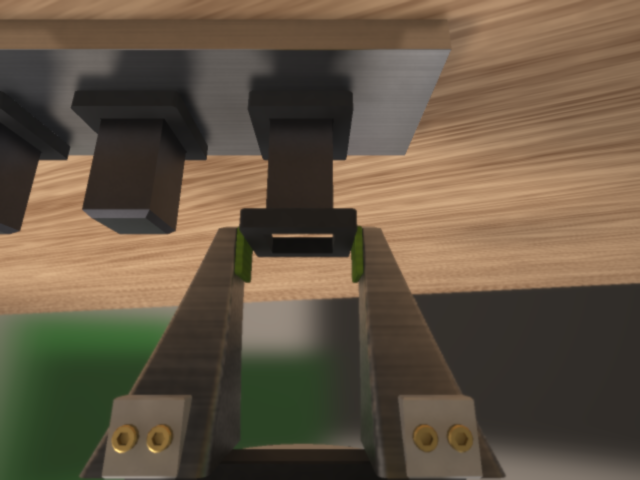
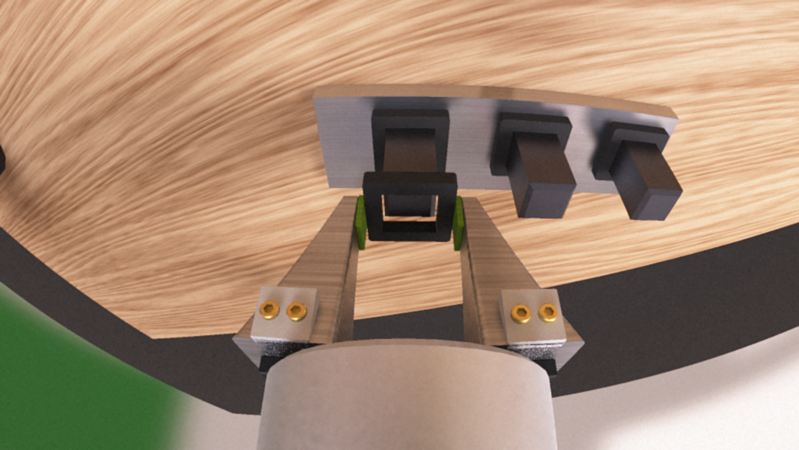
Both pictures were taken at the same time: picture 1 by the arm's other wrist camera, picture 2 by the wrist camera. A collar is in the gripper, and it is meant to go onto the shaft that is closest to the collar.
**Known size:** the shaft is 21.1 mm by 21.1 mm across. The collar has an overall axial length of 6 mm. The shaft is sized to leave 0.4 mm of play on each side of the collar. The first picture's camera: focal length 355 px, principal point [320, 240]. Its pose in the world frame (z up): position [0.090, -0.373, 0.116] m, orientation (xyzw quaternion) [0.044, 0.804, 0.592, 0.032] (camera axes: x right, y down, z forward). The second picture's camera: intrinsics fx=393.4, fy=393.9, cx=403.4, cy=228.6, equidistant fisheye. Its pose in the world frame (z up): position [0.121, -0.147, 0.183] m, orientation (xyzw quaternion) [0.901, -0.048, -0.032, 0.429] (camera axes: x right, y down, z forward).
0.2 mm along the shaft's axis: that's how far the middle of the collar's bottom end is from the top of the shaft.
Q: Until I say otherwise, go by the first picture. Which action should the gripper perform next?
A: It's lined up and straight, so push it straight on.
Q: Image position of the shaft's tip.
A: [301, 226]
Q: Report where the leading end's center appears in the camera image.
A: [301, 227]
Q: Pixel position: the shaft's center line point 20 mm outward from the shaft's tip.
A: [300, 285]
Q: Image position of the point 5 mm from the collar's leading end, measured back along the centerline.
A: [301, 241]
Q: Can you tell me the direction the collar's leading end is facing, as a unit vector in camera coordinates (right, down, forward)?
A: [0.00, -0.95, 0.30]
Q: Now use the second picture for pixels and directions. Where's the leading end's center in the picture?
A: [409, 203]
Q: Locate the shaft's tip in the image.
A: [409, 202]
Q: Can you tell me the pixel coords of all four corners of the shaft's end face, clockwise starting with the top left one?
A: [387, 187], [432, 187], [430, 217], [389, 216]
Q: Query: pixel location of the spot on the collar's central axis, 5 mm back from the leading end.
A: [409, 212]
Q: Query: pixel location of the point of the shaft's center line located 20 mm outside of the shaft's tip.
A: [409, 243]
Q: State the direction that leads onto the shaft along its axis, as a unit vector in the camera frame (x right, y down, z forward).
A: [0.02, -0.78, 0.63]
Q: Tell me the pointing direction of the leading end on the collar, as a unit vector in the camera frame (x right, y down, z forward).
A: [0.02, -0.78, 0.63]
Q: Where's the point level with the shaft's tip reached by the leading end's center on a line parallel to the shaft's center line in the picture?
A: [409, 202]
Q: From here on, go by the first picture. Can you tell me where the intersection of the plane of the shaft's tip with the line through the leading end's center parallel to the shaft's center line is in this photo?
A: [301, 226]
